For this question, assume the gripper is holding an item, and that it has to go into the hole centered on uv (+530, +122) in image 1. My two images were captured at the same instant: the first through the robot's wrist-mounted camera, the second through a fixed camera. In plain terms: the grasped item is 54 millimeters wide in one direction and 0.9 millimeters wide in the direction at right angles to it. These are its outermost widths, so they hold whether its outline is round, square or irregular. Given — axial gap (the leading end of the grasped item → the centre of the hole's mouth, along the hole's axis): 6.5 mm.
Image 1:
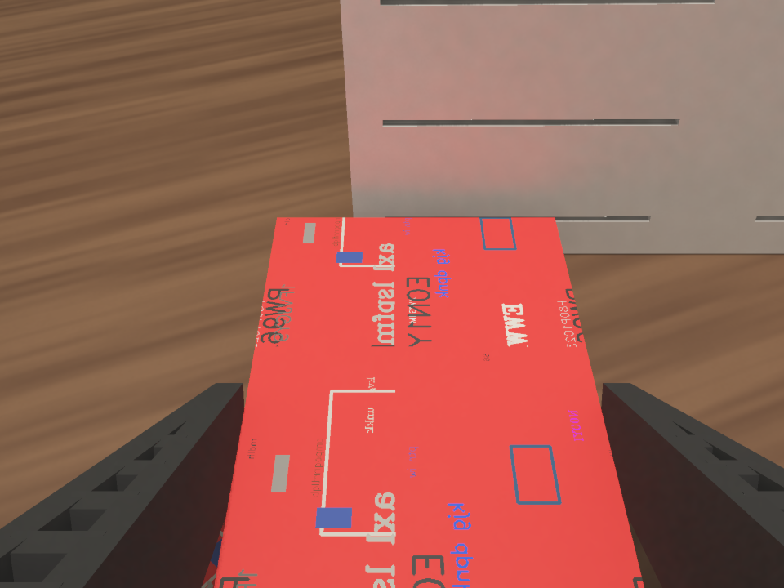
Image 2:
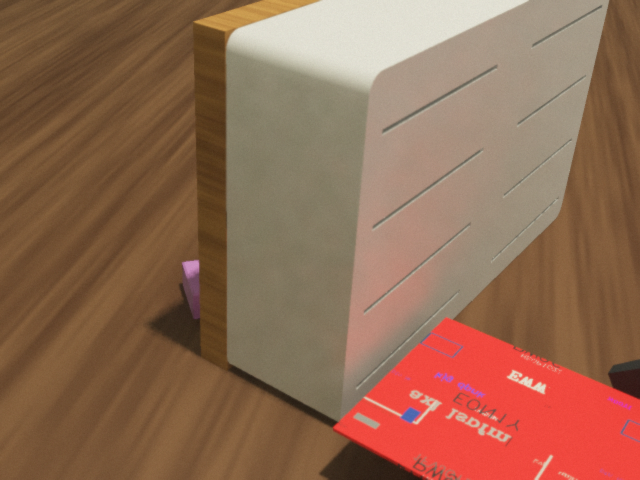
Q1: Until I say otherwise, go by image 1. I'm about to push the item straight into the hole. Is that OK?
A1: Not yet. Move the item 23.3 mm to the right and 14.1 mm toward the viewer. Then guide it straight in.
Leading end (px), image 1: (415,218)
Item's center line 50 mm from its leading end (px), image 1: (423,433)
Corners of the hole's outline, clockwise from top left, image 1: (387,120), (674,119), (672,125), (388,126)
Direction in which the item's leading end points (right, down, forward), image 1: [0.00, -0.71, 0.71]
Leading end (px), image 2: (394,368)
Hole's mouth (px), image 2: (422,264)
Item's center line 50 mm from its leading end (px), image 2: (591,461)
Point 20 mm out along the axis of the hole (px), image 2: (492,293)
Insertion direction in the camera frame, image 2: [-0.81, -0.34, 0.48]
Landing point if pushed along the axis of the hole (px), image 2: (372,357)
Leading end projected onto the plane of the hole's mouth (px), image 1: (415,198)

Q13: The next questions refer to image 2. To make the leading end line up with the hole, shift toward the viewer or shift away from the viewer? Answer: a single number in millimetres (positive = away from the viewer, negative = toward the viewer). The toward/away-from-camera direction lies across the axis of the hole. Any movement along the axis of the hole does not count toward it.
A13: 5.5

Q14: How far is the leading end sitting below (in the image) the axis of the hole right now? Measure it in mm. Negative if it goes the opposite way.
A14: 26.7

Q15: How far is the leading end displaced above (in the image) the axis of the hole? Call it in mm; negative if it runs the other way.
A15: -26.7
